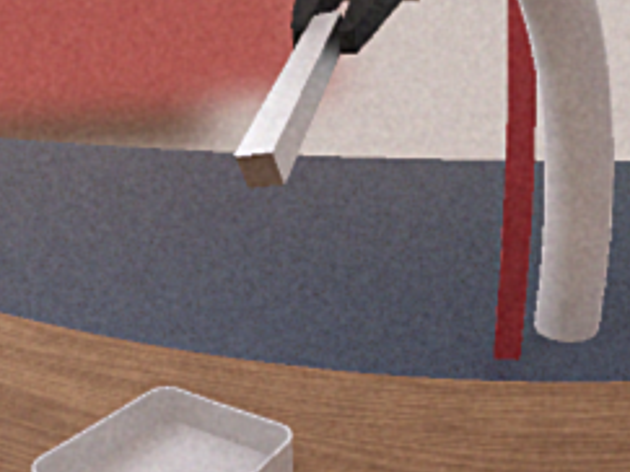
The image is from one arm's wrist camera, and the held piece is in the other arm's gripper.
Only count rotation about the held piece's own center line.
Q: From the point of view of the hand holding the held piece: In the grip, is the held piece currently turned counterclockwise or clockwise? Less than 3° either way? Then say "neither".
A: clockwise
